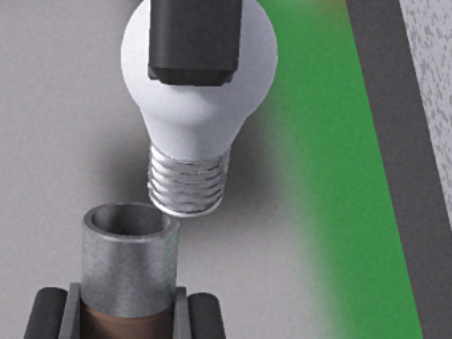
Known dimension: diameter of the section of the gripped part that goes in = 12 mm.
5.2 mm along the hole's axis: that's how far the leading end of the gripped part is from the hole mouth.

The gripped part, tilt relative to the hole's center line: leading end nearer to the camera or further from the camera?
further
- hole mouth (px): x=130, y=219
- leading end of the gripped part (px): x=185, y=192
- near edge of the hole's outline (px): x=128, y=235
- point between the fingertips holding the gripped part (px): x=183, y=70
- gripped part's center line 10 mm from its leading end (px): x=190, y=143
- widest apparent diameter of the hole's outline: 79 px
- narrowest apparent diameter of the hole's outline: 31 px
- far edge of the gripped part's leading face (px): x=185, y=168
